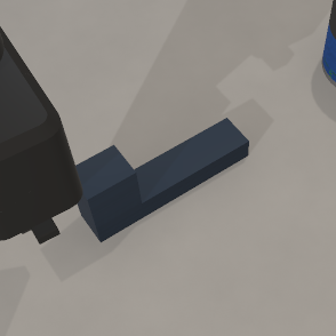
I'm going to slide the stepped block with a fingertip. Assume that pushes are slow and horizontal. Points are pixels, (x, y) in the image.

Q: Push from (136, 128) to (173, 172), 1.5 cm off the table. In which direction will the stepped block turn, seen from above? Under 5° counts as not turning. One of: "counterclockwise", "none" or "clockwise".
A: clockwise
